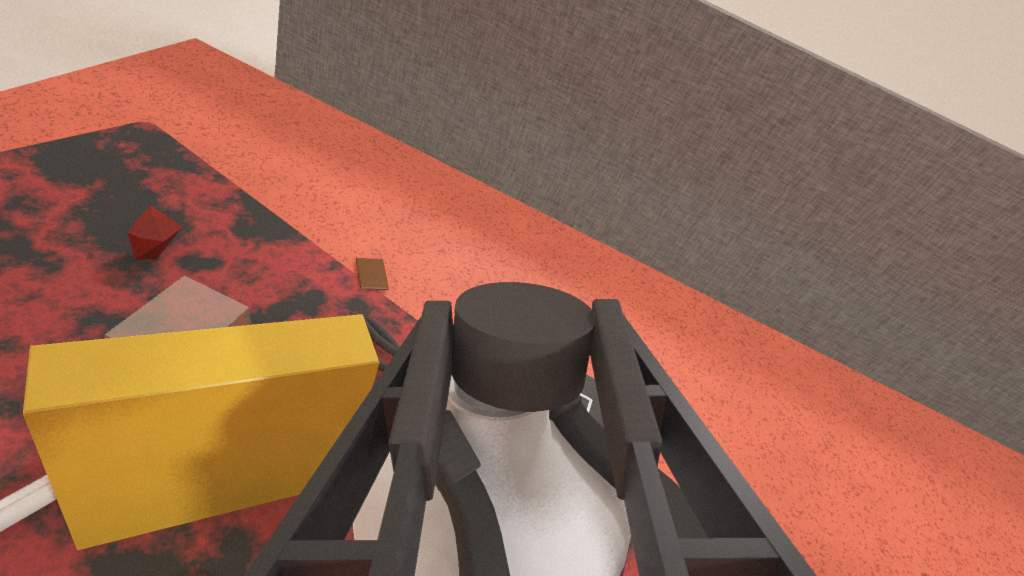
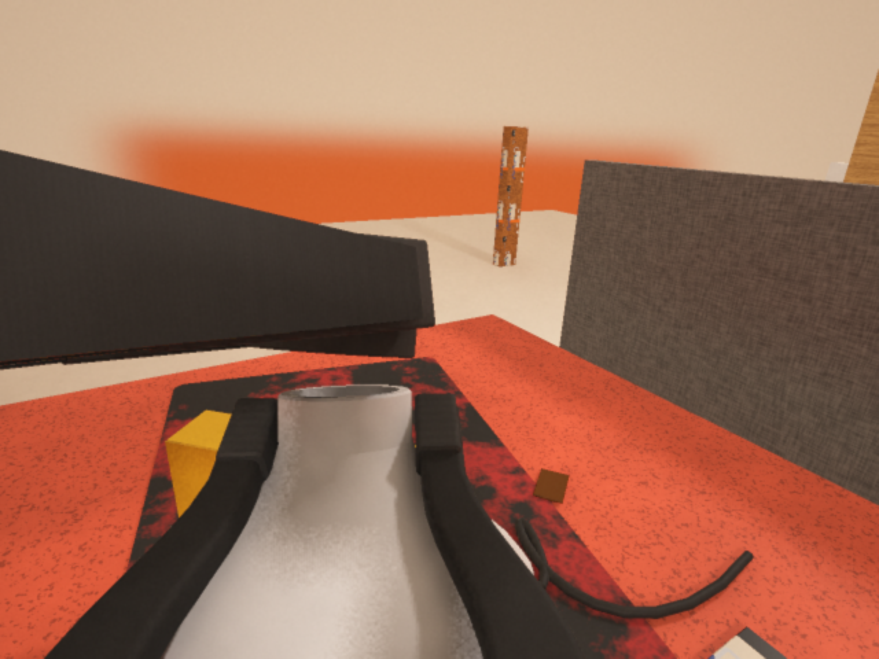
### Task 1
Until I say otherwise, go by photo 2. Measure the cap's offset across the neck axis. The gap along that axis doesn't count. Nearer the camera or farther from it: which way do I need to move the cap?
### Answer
Farther from it.
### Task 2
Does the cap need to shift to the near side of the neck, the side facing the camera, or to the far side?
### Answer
far
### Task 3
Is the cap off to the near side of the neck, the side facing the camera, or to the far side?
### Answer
near
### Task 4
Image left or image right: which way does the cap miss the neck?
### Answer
Image left
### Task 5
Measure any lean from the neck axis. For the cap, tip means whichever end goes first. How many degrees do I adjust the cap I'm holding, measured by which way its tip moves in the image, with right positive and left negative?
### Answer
5.5°
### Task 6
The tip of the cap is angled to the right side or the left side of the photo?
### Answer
It is angled to the left side.
